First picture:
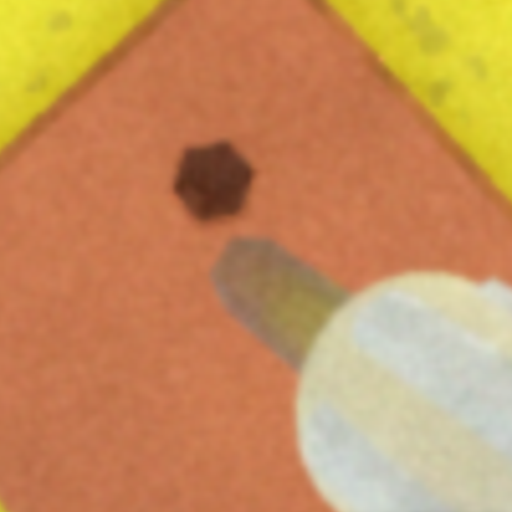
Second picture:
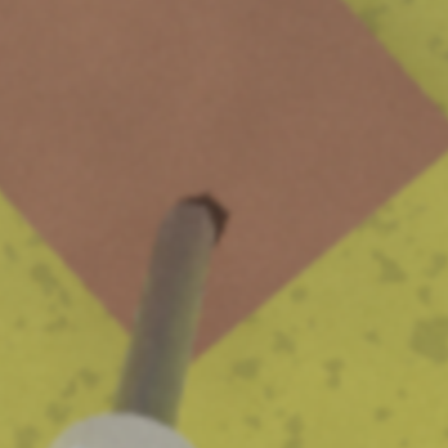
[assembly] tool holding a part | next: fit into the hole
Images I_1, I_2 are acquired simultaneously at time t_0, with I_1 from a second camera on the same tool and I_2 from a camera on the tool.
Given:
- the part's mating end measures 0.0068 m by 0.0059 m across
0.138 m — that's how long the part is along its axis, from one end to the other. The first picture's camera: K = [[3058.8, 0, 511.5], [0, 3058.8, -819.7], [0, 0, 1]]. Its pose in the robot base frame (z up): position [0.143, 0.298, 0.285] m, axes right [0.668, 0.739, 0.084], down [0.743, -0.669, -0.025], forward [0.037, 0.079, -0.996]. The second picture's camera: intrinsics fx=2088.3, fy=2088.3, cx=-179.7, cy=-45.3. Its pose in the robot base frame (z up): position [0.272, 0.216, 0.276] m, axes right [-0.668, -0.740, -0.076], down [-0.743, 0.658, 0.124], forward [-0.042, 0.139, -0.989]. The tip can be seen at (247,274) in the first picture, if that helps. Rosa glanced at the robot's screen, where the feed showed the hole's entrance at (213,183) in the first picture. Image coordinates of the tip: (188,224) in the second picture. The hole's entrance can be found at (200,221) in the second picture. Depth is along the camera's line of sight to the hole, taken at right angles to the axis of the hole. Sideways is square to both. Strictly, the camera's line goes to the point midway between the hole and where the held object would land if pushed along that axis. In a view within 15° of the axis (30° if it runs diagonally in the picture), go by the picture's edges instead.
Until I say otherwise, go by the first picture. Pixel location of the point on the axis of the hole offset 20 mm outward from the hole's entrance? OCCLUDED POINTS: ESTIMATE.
(209,256)

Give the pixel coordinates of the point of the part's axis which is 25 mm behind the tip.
(307,319)

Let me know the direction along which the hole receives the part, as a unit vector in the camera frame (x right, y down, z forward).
[-0.08, 0.03, 1.00]

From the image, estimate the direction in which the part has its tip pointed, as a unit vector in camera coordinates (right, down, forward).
[-0.26, 0.20, 0.94]

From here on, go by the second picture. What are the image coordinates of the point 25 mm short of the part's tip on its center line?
(166,317)

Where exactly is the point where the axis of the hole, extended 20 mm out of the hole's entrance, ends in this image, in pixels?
(218,263)

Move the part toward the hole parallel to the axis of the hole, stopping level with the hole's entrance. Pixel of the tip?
(177,196)

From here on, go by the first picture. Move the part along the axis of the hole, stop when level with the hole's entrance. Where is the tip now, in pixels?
(247,220)

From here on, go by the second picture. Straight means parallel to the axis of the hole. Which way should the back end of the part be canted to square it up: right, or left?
It should be canted right.

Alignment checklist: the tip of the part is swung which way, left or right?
right

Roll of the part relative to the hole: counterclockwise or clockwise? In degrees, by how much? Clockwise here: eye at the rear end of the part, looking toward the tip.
18° clockwise

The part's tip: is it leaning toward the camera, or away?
toward

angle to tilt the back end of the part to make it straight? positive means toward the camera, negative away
+5°

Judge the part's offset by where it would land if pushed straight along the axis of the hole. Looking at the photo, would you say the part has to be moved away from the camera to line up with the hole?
Yes

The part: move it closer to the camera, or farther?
Farther

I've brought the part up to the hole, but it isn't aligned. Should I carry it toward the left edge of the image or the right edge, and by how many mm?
The right edge, 1.6 mm

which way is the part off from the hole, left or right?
left

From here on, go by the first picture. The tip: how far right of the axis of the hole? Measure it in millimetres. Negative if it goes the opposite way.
3.2

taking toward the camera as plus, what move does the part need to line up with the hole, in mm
+3.2 mm

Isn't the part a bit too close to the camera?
No
